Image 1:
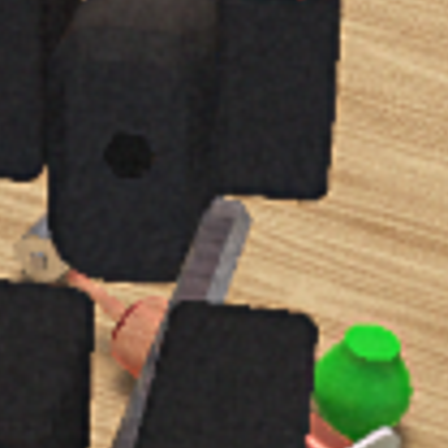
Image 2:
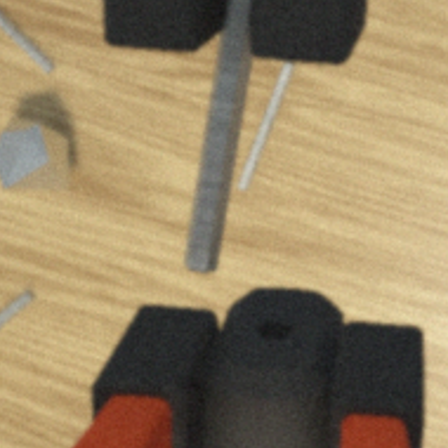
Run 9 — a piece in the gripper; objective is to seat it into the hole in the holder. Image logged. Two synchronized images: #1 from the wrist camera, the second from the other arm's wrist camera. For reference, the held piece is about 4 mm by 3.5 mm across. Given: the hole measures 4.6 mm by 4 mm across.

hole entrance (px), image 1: x=129, y=156
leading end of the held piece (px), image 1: x=229, y=214
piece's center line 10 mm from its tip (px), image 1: x=199, y=292
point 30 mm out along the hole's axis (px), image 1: x=61, y=334
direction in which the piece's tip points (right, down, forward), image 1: [0.21, -0.54, 0.81]
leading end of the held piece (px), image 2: x=199, y=268
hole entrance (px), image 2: x=275, y=330
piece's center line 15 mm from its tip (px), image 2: x=221, y=139
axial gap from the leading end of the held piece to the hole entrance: 6.1 mm
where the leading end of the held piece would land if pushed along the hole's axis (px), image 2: x=200, y=316
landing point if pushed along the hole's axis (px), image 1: x=236, y=183

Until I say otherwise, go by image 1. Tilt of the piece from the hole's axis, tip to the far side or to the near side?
near side

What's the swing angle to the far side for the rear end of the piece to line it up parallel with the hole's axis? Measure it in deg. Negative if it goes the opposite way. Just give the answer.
-12

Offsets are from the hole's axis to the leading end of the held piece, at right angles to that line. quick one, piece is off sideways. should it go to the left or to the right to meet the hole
to the left

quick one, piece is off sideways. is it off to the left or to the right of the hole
to the right

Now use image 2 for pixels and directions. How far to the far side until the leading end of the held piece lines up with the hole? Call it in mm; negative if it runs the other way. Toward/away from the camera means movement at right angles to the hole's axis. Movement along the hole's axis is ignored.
-3.3

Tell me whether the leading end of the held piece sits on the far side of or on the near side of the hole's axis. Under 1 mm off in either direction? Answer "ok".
far side

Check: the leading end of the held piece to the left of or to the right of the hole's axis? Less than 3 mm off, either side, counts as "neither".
left

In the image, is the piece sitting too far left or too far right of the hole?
Left
